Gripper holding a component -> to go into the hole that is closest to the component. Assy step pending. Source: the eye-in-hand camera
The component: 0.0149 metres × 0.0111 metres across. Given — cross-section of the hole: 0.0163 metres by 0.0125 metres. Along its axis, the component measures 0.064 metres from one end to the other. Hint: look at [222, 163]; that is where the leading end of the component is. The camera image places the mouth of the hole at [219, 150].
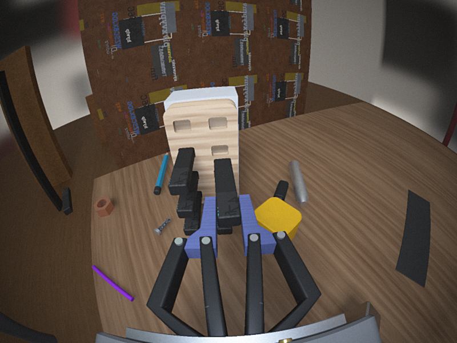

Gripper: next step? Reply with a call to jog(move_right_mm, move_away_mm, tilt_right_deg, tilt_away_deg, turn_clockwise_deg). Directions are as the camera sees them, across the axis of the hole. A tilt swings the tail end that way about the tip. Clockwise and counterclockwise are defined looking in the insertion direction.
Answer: jog(-2.0, 0.5, -3, 0, 0)
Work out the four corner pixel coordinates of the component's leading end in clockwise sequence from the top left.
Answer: [214, 159], [229, 158], [230, 166], [215, 168]
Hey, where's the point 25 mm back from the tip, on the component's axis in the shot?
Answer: [224, 181]
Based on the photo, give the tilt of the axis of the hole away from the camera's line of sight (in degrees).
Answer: 31.6
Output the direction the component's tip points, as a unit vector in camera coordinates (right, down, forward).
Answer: [-0.09, -0.61, 0.79]
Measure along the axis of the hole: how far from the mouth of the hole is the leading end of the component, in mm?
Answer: 22 mm
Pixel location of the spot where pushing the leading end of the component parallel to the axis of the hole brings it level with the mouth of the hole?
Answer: [222, 150]
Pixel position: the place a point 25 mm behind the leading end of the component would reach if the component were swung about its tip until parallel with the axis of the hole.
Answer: [223, 181]
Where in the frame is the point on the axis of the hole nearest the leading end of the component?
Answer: [220, 163]
